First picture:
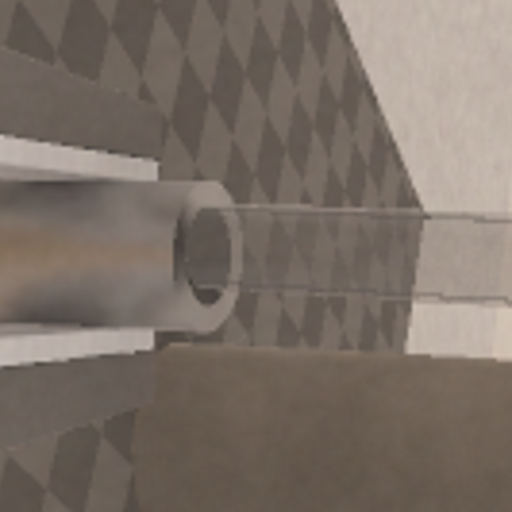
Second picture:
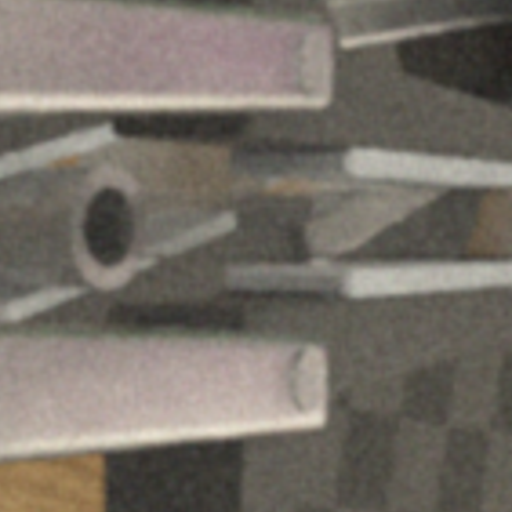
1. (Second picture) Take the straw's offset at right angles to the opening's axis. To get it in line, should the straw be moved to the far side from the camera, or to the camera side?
To the camera side, 3.6 mm.

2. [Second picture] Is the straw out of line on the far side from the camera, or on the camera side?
On the far side from the camera, 3.6 mm.

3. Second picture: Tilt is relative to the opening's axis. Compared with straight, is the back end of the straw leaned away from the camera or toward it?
Toward the camera
